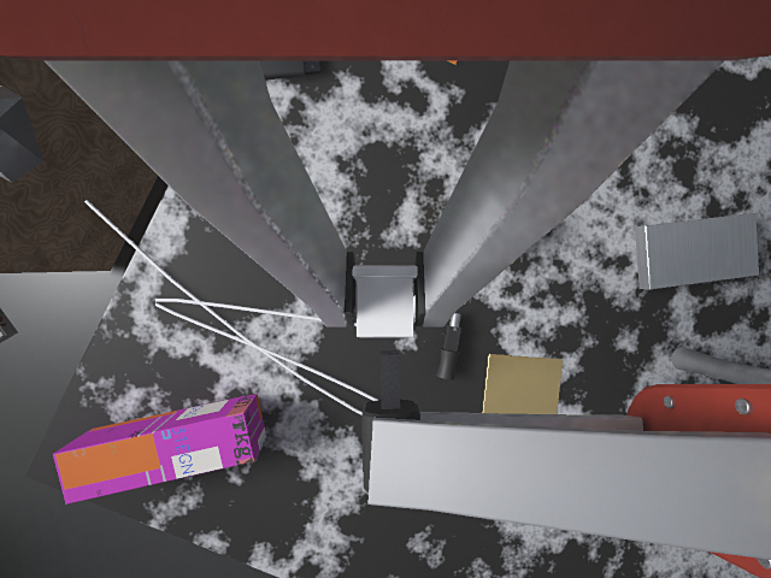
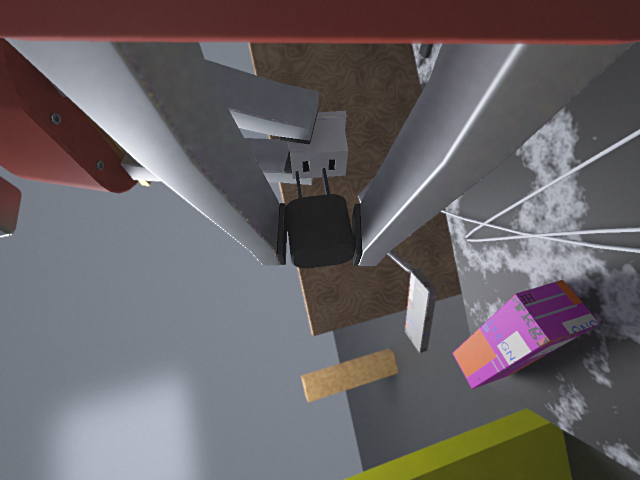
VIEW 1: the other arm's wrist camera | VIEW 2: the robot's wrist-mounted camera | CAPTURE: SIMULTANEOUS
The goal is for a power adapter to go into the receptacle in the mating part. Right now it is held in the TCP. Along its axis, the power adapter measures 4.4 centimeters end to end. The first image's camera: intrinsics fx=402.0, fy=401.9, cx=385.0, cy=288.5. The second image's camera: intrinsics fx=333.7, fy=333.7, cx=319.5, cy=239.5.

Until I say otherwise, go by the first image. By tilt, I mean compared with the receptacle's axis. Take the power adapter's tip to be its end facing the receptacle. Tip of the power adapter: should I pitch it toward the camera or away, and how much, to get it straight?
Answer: Away, 3°
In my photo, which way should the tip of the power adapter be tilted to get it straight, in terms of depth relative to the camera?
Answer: Away from the camera
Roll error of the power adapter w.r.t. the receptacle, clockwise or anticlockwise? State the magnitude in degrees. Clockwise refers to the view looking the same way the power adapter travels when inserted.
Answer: 0°
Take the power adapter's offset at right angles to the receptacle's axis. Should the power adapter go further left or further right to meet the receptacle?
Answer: left
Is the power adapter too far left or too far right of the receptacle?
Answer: right
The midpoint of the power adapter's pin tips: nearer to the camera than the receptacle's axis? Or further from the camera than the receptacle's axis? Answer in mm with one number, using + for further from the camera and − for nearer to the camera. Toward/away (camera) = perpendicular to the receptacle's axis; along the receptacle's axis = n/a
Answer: -5
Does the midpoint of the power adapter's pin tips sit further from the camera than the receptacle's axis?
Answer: no
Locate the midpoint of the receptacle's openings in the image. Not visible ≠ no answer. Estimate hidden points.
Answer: x=385, y=337
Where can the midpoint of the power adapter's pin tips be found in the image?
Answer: x=389, y=351
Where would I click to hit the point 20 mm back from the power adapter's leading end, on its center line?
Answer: x=390, y=409
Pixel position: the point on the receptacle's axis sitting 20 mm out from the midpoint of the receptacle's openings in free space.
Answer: x=385, y=392
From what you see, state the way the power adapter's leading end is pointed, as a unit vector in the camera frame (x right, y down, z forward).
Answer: [-0.02, -1.00, 0.09]
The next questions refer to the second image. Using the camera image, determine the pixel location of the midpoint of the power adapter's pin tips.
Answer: x=310, y=173
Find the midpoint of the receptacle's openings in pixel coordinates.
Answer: x=319, y=165
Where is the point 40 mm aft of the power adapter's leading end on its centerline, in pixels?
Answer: x=322, y=249
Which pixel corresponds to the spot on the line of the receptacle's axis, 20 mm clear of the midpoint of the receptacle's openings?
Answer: x=322, y=200
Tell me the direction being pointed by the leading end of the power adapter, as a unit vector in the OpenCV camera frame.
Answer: [-0.14, -0.89, 0.44]
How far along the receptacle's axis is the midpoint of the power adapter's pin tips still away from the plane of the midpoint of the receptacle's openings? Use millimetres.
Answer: 5 mm
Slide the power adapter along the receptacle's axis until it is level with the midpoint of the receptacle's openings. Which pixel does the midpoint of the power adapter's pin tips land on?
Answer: x=309, y=164
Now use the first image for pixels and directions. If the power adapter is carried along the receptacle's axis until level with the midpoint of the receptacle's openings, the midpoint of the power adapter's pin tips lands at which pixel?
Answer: x=389, y=336
